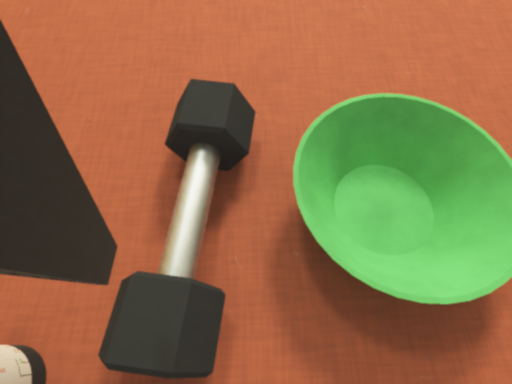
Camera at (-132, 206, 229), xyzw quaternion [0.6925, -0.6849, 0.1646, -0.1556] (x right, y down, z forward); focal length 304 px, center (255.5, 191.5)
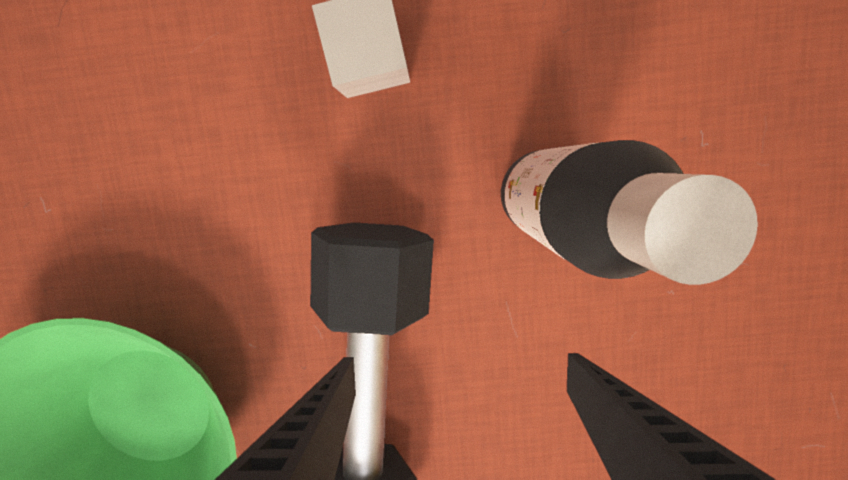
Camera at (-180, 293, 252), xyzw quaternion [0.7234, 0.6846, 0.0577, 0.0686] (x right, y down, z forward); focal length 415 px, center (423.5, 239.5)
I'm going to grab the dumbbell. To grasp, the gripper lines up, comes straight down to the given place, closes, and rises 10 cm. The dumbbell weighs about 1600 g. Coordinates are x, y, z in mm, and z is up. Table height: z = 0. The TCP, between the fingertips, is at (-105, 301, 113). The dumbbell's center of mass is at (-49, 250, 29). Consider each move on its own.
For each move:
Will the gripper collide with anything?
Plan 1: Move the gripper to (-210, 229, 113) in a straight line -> No
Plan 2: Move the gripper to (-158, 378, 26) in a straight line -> Yes
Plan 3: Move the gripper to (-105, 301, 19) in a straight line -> Yes
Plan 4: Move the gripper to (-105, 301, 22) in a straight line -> Yes
